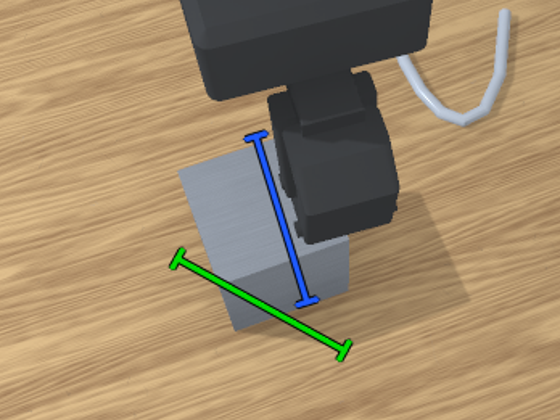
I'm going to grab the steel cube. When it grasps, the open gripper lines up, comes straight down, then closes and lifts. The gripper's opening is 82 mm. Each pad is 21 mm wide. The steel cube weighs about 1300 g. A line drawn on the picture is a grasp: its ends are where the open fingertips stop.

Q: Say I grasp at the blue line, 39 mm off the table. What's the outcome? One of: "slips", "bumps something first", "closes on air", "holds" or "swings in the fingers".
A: holds
